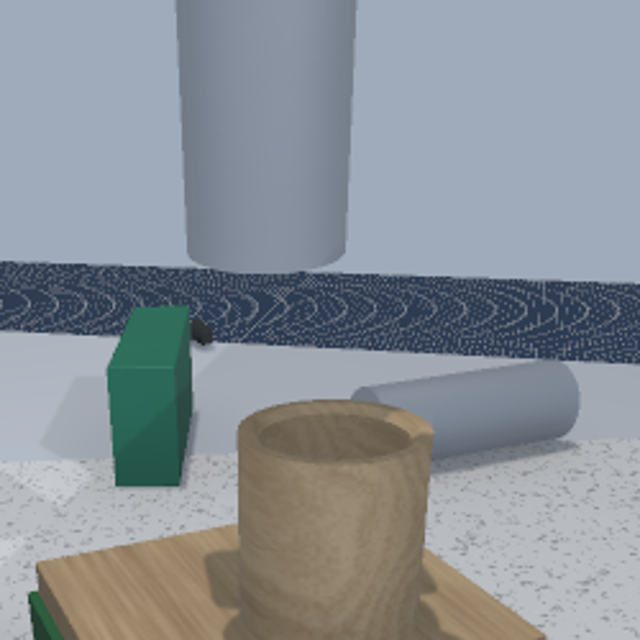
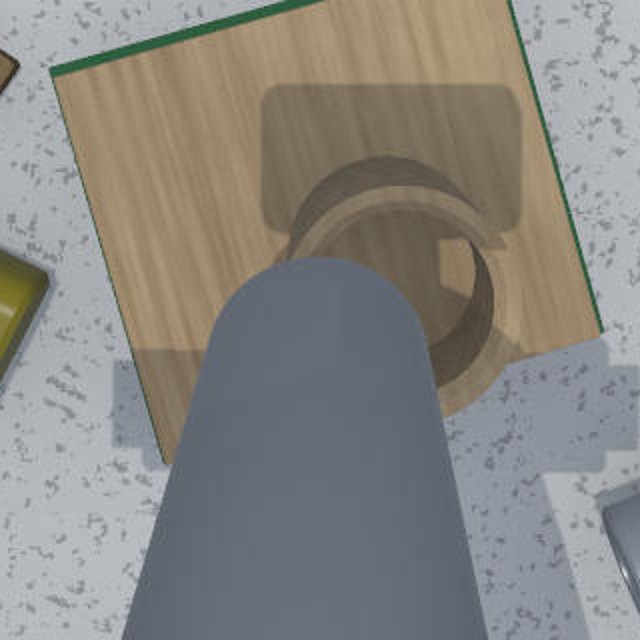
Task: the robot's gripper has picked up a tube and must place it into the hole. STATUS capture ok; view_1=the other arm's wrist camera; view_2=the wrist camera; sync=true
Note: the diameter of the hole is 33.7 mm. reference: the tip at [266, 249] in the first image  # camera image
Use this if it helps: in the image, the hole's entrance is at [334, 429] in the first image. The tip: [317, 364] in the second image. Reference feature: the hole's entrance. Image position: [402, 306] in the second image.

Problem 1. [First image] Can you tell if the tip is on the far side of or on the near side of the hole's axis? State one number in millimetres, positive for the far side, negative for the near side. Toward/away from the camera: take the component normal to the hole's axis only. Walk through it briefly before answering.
The first image: tip at [266, 249], hole at [334, 429]
The second image: tip at [317, 364], hole at [402, 306]
Let g be the gap along the axis, d the offset away from the first image's camera, and s the offset to the right in the first image
s ≈ -15.0 mm
In the first image it looks 35.4 mm out along the axis: 0.94 g + 0.33 d + 0.01 s = 35.4
In the second image it looks 4.1 mm out along the axis: 0.25 g - 0.85 d + 0.45 s = 4.1
Solving: g = 38.3 mm, d = -1.5 mm
Final answer: -1.5
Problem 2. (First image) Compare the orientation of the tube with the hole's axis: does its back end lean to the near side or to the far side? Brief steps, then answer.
If it were straight, the tube would be seen about 80° from end-on
It's seen about 74° from end-on
Its back end leans 80 - 74 = 6° to the near side, so its tip points to the far side
Final answer: Near side
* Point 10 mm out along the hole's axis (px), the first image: [336, 384]
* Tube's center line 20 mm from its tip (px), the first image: [266, 141]
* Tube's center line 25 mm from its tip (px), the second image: [314, 448]
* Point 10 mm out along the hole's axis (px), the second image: [406, 320]
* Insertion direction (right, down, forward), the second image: [-0.04, -0.01, 1.00]
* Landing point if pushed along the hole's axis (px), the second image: [317, 300]
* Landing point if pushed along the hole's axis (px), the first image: [266, 431]
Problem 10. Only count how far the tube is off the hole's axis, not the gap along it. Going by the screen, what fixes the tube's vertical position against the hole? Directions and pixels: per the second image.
Bring it lower
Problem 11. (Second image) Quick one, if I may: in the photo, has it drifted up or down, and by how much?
Up, 1.2 mm
